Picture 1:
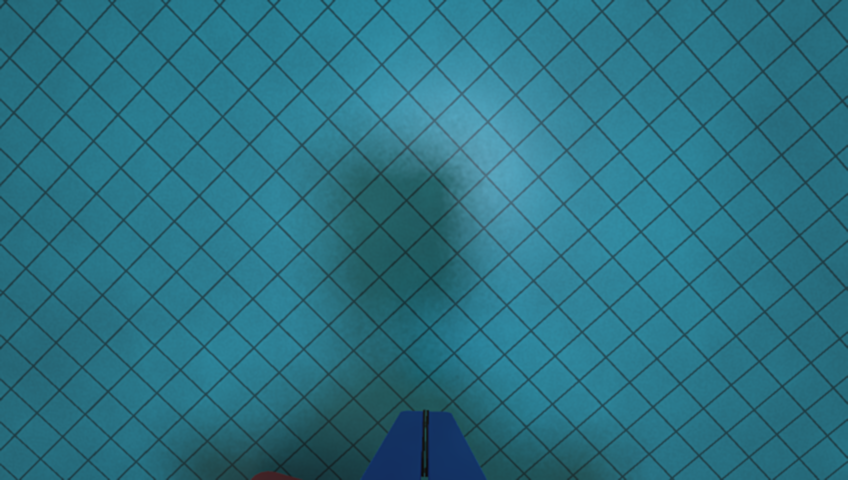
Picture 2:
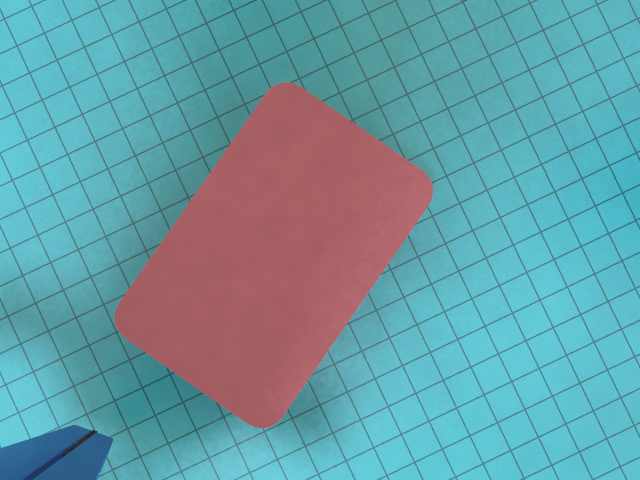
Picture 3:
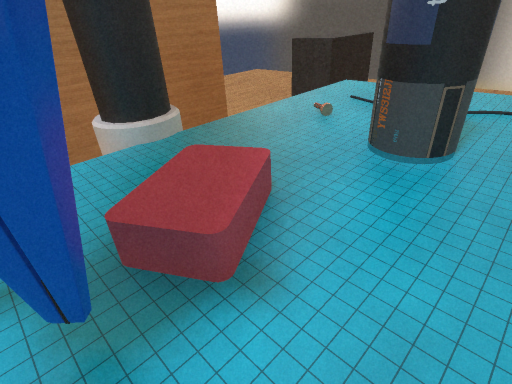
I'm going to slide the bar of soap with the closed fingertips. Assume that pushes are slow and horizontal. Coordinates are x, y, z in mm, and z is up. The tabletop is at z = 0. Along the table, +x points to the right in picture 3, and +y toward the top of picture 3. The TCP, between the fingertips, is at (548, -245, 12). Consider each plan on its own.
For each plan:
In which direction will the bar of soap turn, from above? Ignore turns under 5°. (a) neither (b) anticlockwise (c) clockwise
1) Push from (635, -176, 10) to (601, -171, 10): a
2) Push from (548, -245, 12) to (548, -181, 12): c
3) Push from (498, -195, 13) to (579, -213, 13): b
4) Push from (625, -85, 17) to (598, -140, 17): a
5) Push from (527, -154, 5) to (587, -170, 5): a
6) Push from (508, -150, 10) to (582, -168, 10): a
